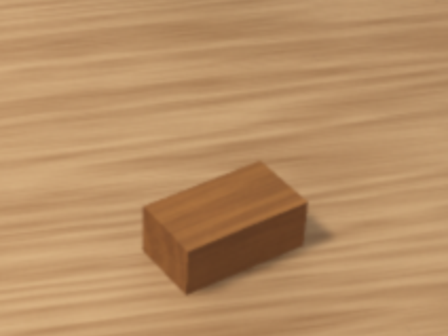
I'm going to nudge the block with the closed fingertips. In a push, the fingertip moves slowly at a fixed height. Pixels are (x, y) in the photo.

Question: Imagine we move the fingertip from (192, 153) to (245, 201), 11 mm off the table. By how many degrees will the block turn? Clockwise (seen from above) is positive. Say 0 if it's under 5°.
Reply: 29
